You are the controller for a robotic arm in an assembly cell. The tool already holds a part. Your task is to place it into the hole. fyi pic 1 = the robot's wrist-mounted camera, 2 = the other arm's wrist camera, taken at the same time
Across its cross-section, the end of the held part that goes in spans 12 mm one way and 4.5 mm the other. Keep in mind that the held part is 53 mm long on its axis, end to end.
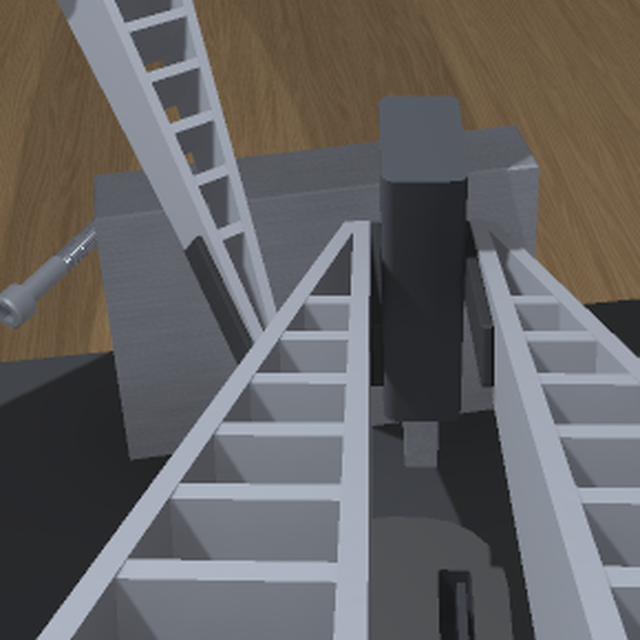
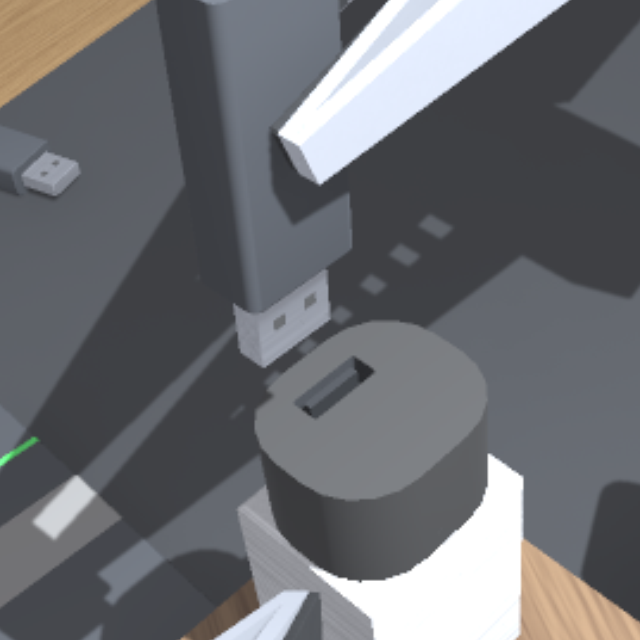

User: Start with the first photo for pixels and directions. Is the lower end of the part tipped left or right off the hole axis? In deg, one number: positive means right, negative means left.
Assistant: 0
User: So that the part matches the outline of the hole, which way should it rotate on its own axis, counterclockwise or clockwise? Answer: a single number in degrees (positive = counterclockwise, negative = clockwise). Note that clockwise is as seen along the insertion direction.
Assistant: -2
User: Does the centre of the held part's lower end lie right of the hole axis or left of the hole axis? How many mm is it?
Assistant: Left, 5 mm
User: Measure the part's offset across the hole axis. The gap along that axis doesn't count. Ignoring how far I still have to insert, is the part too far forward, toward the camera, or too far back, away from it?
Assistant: It's too far back.
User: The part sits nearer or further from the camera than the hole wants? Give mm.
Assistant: Further, 11 mm.
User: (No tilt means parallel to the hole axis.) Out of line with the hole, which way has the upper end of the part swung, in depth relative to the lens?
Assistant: Toward the lens
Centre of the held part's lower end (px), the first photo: (419, 432)
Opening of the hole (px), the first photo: (456, 608)
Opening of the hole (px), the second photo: (334, 386)
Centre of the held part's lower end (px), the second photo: (285, 336)
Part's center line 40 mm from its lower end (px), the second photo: (256, 67)
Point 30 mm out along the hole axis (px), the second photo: (314, 234)
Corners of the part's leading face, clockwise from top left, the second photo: (239, 352), (306, 304), (331, 319), (263, 369)
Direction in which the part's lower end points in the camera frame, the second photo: [-0.02, 0.72, 0.69]
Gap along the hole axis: 23 mm
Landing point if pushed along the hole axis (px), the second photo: (304, 448)
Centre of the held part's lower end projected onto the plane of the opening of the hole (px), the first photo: (419, 542)
